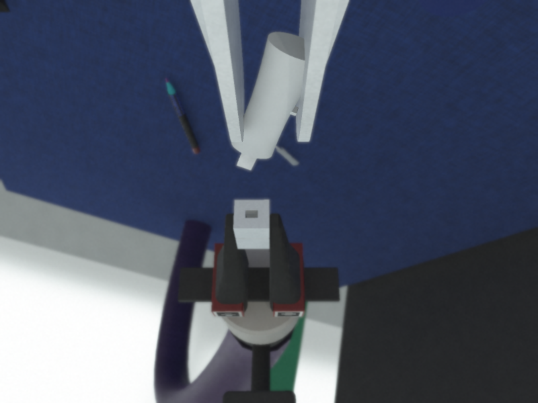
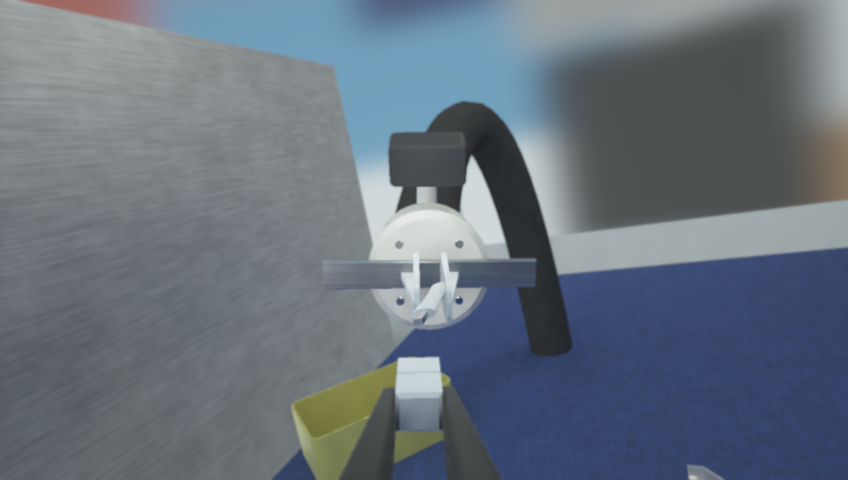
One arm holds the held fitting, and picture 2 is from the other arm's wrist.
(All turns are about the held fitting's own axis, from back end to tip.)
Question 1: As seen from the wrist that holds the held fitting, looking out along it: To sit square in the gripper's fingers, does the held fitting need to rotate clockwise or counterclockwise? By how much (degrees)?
Counterclockwise, 14 deg

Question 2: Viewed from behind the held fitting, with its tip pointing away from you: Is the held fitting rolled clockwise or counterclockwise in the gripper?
Clockwise

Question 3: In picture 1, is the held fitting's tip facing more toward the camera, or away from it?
Away

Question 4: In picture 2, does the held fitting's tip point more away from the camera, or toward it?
Toward
